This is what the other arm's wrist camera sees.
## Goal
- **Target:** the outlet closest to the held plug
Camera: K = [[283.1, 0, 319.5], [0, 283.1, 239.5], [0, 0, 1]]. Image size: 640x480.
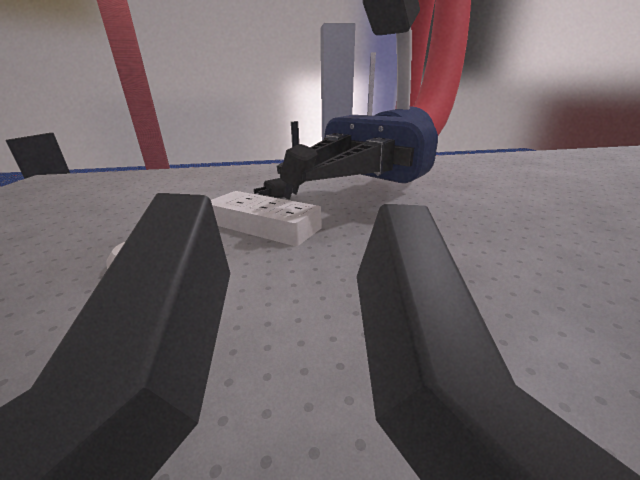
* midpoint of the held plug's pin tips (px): (290, 195)
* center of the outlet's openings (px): (294, 210)
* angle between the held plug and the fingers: 82 deg
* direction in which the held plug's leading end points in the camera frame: [-0.30, 0.76, 0.58]
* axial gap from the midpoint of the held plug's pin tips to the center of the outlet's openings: 13 mm
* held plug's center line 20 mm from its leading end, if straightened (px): (288, 172)
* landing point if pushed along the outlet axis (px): (291, 209)

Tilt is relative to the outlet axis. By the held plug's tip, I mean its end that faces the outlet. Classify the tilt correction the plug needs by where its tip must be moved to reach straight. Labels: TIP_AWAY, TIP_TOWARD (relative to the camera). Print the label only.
TIP_TOWARD

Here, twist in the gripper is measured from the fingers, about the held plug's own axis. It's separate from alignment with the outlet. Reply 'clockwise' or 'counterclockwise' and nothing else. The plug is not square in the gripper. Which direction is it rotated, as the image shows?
counterclockwise

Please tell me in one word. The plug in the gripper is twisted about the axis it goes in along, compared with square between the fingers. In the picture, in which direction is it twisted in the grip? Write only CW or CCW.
CCW

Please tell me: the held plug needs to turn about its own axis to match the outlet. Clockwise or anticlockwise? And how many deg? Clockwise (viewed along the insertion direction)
Hard to tell from this view: probably between 24 deg clockwise and 5 deg anticlockwise. A closer look or another angle would help.

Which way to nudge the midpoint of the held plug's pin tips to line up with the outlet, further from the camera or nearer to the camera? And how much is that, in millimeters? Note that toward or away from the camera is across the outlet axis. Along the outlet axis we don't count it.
Hard to tell from this view: somewhere between 6 mm nearer and 5 mm further. I'd look again from closer, or from another side.

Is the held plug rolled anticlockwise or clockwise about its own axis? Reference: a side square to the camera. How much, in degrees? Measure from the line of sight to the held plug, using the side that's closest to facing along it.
Hard to tell from this view: probably between 46 deg clockwise and 17 deg clockwise. I'd look again from closer, or from another side.

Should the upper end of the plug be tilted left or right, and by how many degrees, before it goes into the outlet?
Left, 17 degrees

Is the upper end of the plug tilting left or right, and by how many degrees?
Right, 17 degrees
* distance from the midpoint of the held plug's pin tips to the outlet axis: 3 mm
